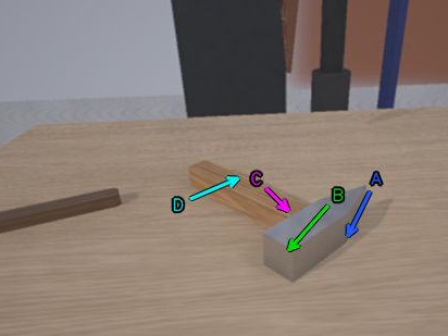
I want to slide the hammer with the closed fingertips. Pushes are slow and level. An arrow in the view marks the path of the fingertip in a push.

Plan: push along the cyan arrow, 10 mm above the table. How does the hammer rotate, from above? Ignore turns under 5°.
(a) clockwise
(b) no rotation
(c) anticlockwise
a
